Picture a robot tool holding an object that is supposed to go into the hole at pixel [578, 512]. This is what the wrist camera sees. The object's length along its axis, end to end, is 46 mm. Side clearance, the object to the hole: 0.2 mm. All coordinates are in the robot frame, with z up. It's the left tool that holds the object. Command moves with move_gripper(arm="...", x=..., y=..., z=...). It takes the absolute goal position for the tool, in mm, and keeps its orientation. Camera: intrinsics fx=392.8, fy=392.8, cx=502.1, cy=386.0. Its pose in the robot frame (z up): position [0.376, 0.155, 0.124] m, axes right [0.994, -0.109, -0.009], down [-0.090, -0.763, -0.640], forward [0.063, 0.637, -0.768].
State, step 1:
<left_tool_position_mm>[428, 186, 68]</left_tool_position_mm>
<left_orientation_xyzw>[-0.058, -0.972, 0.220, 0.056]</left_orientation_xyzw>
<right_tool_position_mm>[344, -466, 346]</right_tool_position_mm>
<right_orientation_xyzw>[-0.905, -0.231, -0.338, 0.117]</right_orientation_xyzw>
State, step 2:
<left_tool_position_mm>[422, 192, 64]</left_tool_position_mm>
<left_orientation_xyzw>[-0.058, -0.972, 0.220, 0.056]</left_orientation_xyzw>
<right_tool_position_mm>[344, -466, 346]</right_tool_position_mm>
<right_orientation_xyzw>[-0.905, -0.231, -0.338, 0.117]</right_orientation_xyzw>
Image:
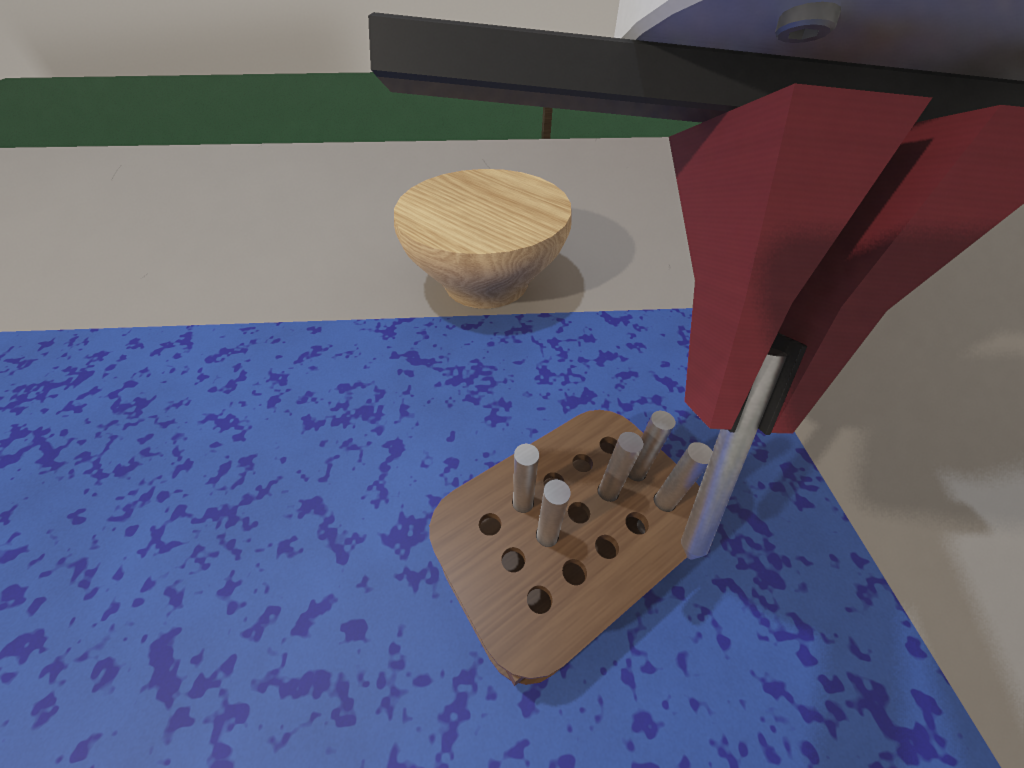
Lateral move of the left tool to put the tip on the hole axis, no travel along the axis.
move_gripper(arm="left", x=404, y=209, z=64)

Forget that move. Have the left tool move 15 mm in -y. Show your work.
Now at [422, 192, 64]
Move by [0, -15, 0]
x: 422 + 0 = 422
y: 192 - 15 = 177
z: 64 + 0 = 64
So: move_gripper(arm="left", x=422, y=177, z=64)

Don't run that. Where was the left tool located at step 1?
[428, 186, 68]
